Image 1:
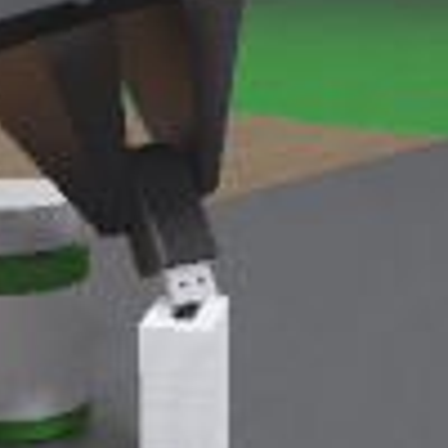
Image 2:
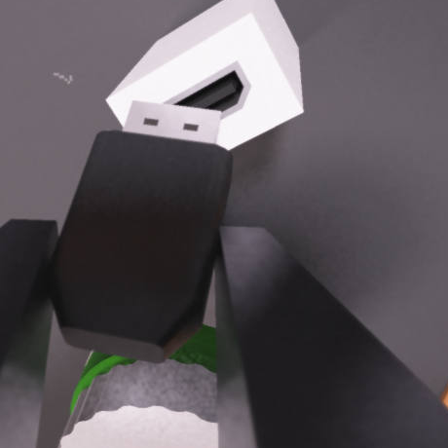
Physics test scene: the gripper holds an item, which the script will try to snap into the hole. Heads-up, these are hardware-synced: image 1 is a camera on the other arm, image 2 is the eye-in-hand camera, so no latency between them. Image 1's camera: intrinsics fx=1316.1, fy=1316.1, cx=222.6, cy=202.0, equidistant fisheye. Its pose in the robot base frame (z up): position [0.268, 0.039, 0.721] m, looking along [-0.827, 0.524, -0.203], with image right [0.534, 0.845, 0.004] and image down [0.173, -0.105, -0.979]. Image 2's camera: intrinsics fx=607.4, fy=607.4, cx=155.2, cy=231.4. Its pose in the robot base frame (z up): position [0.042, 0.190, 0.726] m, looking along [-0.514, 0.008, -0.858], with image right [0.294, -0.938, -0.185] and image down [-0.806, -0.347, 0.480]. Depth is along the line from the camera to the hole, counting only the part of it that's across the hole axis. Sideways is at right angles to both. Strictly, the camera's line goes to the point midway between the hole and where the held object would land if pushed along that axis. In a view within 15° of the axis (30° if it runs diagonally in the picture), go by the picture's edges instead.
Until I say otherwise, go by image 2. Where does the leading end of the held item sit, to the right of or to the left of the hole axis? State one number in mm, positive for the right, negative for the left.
-3.1
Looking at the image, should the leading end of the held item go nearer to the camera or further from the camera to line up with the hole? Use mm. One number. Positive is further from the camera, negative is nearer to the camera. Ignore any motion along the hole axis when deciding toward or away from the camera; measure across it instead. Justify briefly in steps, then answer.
Image 2: tip at [176, 114], hole at [202, 105]
Image 1: tip at [192, 302], hole at [185, 312]
Let g be the gap along the axis, d the offset away from image 2's camera, and s the offset to the right in image 2
s ≈ -3.1 mm
In image 2 it looks 2.7 mm out along the axis: 0.32 g + 0.95 d + 0.05 s = 2.7
In image 1 it looks 2.3 mm out along the axis: 0.96 g + 0.25 d - 0.13 s = 2.3
Solving: g = 1.3 mm, d = 2.6 mm
=> -2.6
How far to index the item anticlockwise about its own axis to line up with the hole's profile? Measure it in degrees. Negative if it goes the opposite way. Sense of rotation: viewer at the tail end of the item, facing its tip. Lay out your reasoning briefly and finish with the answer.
Across its tip, its midline runs from [134, 109] to [220, 120]
Matched to the hole, that would run from [143, 127] to [213, 100]
So it's rolled about 35° clockwise
=> 35
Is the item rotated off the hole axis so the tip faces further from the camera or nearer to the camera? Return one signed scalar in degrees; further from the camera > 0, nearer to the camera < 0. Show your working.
If it were straight, the item would be seen about 20° from end-on
It's seen about 48° from end-on
Its tail end leans 48 - 20 = 28° further from the camera, so its tip points nearer to the camera
=> -28
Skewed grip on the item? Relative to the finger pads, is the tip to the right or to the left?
Right
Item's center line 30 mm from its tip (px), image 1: [153, 185]
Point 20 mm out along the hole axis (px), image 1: [185, 229]
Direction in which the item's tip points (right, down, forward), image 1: [0.32, 0.94, -0.16]
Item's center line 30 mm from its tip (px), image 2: [131, 278]
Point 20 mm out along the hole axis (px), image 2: [183, 152]
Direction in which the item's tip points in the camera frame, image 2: [0.22, -0.83, 0.52]
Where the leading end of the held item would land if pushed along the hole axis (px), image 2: [178, 112]
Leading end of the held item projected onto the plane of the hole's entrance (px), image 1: [192, 307]
